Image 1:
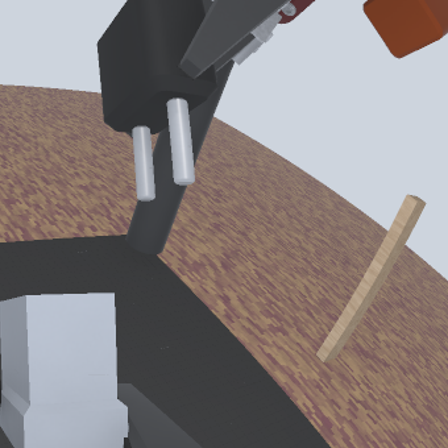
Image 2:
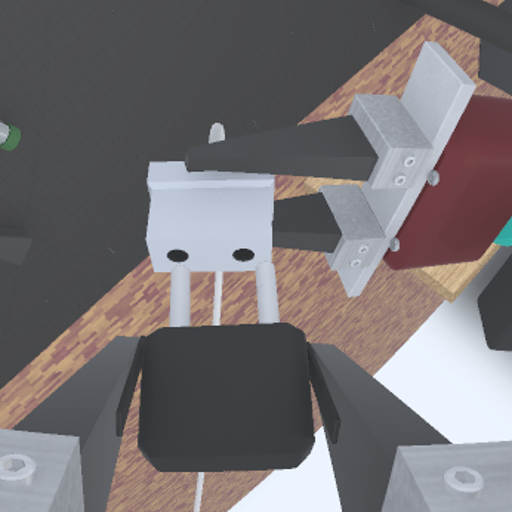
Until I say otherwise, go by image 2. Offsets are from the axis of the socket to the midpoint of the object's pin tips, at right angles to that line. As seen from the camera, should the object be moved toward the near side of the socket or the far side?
far
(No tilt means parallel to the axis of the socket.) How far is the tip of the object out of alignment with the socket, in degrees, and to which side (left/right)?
2.5 degrees, left
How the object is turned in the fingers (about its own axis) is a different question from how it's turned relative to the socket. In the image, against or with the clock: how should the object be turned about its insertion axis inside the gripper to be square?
with the clock
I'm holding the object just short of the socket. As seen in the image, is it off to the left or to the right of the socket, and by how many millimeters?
To the right, 3.2 mm
